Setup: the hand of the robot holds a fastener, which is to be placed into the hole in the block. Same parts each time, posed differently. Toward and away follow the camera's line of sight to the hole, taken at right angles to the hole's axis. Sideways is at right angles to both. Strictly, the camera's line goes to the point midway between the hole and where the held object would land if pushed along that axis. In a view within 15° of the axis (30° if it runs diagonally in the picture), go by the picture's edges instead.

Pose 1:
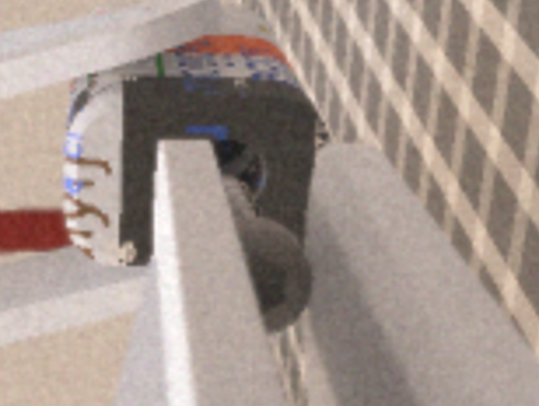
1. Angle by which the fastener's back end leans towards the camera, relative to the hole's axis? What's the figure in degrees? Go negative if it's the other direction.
3.2
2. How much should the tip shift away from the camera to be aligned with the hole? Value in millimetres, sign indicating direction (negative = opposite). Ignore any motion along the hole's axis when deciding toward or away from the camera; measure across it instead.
0.4
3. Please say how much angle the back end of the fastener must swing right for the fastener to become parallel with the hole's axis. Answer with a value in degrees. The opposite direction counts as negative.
-1.6
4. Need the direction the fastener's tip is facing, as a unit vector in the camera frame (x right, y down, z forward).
[-0.06, -0.27, 0.96]

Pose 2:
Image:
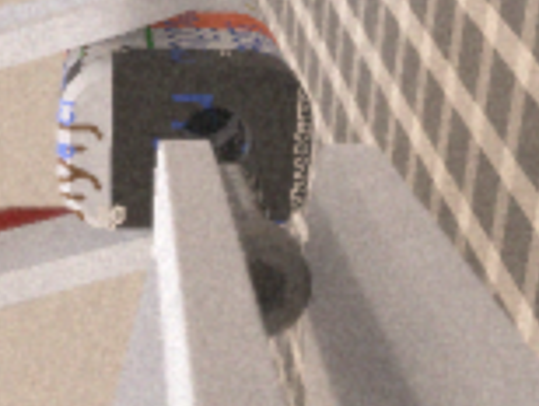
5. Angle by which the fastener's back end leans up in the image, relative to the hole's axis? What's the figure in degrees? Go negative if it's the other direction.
0.0
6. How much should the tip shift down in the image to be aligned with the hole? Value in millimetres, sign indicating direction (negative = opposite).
0.0
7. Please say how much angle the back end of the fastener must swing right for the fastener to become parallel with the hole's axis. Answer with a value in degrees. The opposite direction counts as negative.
0.0
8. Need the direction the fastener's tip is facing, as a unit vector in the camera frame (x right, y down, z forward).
[-0.05, -0.33, 0.94]

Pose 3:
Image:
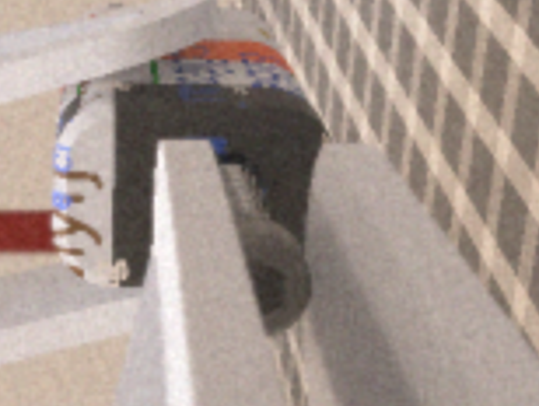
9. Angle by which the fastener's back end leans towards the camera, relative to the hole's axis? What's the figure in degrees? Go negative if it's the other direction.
0.3
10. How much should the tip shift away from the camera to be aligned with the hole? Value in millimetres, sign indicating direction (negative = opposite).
0.1
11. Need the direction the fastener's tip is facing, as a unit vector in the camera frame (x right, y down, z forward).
[-0.05, -0.32, 0.94]

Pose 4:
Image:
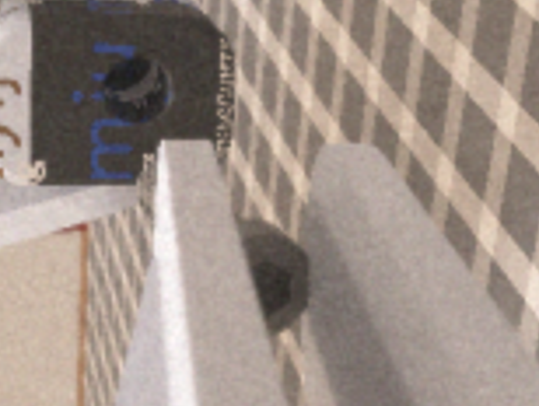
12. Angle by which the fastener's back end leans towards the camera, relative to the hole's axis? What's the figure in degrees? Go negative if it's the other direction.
-4.4
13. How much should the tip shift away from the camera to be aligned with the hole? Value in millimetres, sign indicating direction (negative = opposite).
-5.0
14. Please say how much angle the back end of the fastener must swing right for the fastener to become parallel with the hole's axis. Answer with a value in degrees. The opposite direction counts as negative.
-7.4
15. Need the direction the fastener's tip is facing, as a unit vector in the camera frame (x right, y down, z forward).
[-0.29, -0.34, 0.90]

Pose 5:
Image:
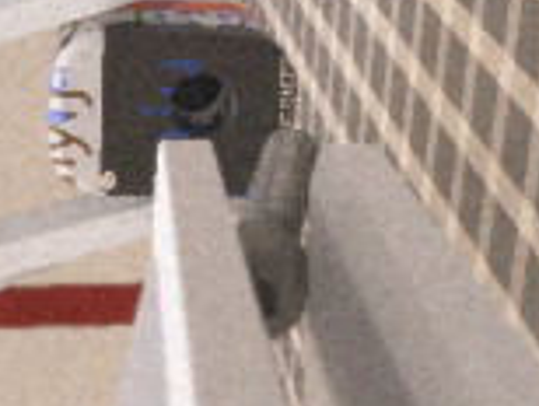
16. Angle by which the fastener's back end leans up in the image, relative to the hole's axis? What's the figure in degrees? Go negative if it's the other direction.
-12.3
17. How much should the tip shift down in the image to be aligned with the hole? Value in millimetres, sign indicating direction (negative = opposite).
0.0
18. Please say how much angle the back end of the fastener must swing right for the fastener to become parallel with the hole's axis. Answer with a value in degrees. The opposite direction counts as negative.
13.2
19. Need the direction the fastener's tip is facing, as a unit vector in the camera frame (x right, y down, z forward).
[0.18, -0.47, 0.86]

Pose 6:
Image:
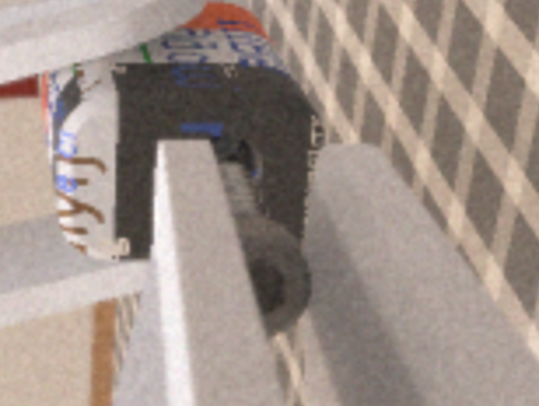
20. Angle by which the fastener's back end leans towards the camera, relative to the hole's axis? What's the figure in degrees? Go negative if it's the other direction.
7.2
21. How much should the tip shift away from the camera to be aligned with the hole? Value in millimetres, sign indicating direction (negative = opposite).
2.1
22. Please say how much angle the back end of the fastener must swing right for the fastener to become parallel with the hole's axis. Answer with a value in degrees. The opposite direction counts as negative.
1.9
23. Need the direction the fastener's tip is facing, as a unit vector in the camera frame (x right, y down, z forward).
[-0.05, -0.33, 0.94]

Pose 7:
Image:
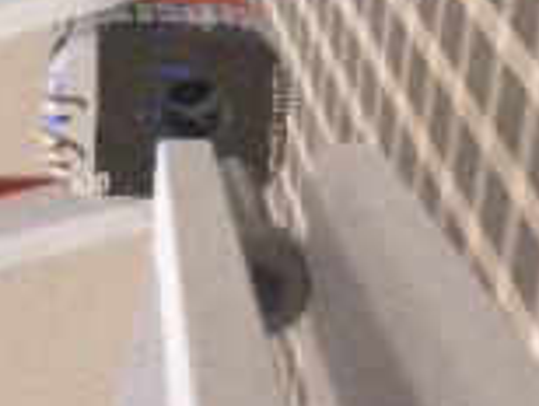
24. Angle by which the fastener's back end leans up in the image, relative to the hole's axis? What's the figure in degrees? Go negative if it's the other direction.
-0.2
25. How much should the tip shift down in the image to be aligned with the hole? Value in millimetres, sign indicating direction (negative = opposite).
-0.3
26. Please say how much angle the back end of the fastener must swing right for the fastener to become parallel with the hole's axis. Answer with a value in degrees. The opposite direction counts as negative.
0.2
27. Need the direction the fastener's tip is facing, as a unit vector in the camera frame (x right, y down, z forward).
[-0.05, -0.35, 0.94]

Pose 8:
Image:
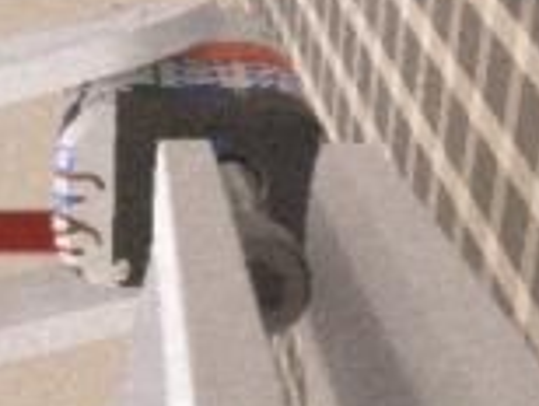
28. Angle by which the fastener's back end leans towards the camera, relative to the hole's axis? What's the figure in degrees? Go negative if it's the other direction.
-0.1
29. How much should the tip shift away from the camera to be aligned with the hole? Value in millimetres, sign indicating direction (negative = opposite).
0.7
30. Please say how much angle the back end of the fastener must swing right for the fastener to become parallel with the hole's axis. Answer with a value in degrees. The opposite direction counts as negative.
-0.4
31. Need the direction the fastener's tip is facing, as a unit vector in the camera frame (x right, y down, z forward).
[-0.05, -0.33, 0.94]
